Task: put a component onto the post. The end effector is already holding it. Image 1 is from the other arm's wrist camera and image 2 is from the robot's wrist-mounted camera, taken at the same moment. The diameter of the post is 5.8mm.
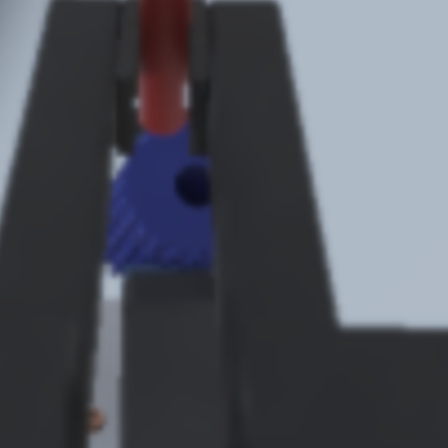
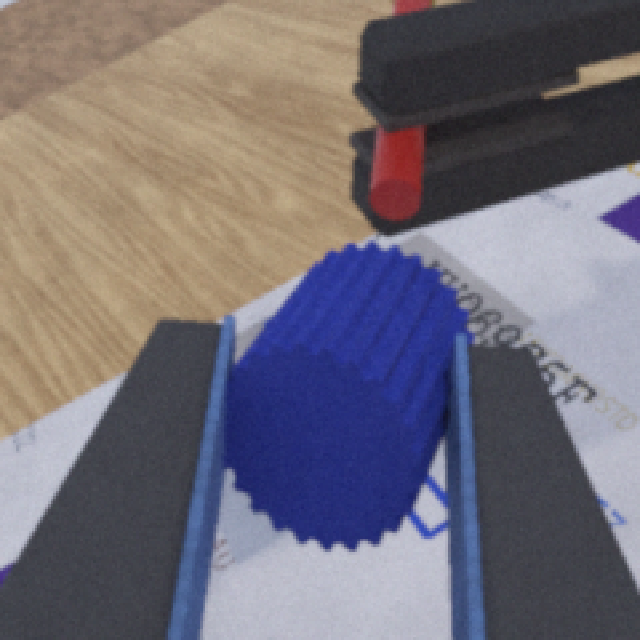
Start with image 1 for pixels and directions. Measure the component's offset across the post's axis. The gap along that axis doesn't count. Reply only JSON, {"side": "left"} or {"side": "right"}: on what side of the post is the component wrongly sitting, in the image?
{"side": "right"}

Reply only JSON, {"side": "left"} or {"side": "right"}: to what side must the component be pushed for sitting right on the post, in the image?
{"side": "left"}

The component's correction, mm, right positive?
-5 mm

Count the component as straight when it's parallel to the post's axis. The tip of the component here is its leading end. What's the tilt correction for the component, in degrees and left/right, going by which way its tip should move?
13° left

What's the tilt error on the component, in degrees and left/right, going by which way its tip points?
13° right

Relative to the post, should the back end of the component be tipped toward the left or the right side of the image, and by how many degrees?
Toward the right side, 13 degrees

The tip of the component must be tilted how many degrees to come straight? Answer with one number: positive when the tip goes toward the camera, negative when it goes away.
-14°

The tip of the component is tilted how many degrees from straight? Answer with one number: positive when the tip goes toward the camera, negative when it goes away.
+14°
